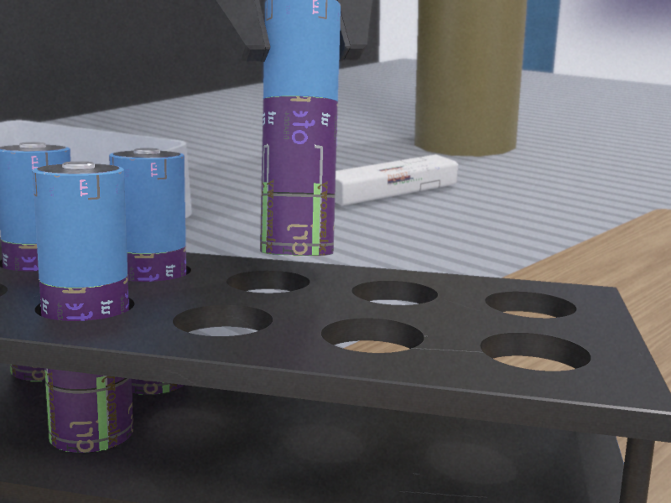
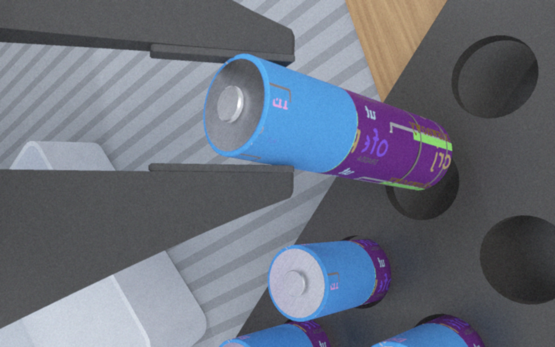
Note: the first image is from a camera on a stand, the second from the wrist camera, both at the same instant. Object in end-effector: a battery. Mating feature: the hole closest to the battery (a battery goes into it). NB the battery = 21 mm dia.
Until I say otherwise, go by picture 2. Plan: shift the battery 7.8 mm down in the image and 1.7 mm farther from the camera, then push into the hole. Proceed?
No. Tilt the battery's back end 2.1° down in the image and 8.8° closer to the camera, pivoting on its tip. Then make that move, and guide it straight in.
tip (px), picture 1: [296, 253]
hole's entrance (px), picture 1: [268, 281]
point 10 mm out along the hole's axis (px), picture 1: [268, 247]
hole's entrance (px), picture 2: [420, 181]
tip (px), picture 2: [419, 154]
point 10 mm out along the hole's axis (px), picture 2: [406, 179]
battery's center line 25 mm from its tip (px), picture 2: [367, 140]
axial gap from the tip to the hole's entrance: 8.4 mm
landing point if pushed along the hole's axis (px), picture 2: [430, 157]
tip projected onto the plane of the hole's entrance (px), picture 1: [296, 281]
